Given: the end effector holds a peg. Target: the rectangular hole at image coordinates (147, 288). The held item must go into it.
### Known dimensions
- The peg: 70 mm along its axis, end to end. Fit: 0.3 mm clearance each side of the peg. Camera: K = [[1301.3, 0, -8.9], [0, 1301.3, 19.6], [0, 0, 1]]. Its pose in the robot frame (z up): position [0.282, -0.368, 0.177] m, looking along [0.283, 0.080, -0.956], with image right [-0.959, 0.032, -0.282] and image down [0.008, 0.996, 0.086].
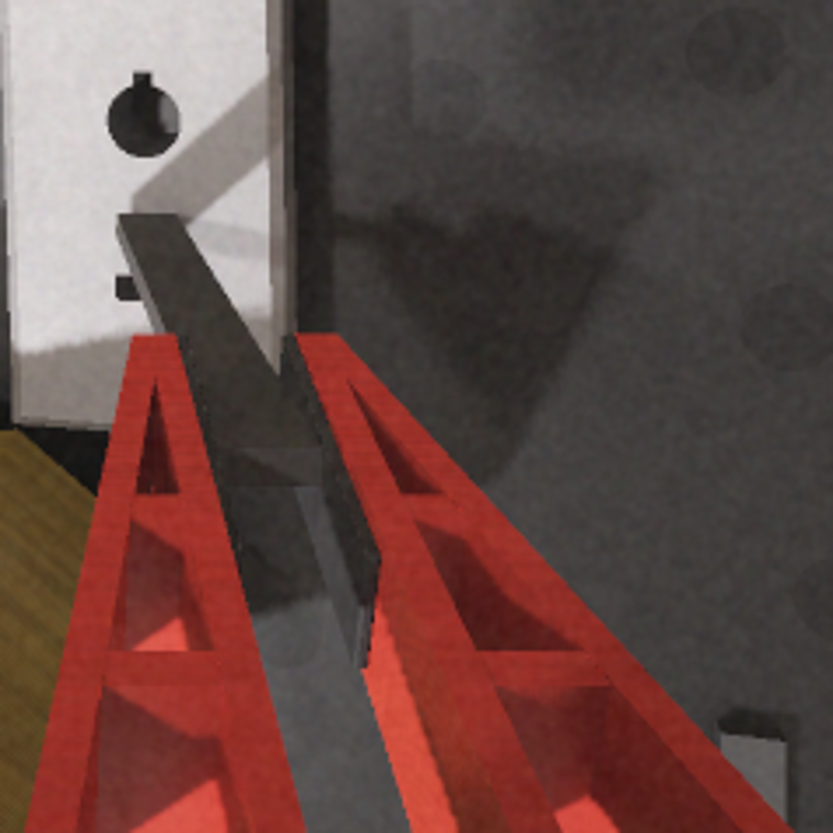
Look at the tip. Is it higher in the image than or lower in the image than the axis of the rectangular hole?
Higher
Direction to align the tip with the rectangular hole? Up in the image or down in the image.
Down
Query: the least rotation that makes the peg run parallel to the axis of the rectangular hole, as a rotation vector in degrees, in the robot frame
[0, 16, 0]
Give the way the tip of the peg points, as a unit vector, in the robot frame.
[0.28, 0.00, -0.96]
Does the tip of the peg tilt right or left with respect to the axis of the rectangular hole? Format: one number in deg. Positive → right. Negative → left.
-16
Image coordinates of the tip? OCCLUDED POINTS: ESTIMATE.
[146, 225]
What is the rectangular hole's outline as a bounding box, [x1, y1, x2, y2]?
[115, 274, 179, 303]
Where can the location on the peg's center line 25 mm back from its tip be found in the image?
[175, 283]
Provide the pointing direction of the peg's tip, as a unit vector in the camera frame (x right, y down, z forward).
[0.00, -0.08, 1.00]
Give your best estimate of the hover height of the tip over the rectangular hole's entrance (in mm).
1.2 mm
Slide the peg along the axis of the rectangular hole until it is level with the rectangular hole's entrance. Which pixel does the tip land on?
[148, 223]
